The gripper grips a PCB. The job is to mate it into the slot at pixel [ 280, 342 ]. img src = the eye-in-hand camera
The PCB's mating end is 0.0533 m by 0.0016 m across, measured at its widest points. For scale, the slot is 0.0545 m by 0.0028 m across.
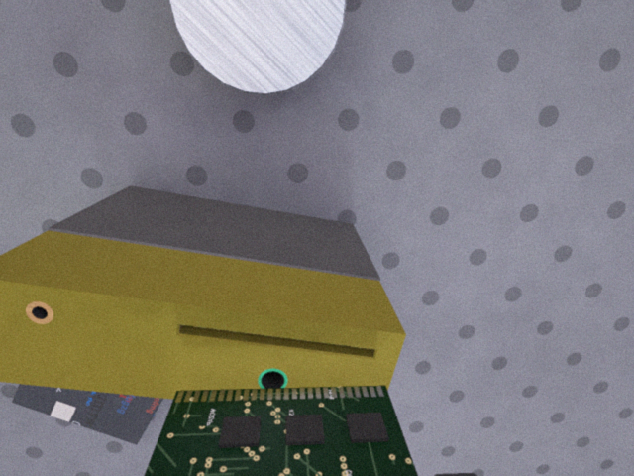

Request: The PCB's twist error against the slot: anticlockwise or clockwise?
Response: The twist error is anticlockwise.
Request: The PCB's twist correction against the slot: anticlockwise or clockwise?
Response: The twist correction is clockwise.
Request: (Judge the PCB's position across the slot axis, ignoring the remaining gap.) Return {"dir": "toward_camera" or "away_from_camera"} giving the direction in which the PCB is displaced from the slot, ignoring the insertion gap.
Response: {"dir": "away_from_camera"}
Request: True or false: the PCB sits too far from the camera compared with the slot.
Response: True
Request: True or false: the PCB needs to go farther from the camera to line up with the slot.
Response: False
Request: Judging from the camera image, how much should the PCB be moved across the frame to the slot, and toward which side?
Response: 1.5 mm toward the left
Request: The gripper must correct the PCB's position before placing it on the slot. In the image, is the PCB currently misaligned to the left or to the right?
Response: To the right
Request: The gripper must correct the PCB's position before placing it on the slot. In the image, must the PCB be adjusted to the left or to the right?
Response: To the left
